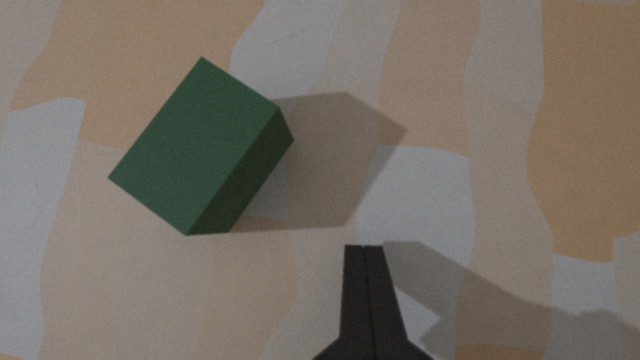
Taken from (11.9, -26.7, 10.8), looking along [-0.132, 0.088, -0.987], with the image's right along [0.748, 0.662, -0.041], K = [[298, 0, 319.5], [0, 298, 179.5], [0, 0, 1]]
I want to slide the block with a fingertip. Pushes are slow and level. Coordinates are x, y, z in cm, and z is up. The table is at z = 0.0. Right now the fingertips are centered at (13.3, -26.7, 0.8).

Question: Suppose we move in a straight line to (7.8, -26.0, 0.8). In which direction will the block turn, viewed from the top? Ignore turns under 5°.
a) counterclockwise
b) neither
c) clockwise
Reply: a

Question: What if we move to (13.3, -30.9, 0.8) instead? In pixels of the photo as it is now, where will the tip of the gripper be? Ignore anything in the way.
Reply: (276, 358)

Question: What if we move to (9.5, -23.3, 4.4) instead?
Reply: (351, 50)

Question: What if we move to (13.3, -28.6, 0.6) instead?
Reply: (325, 298)
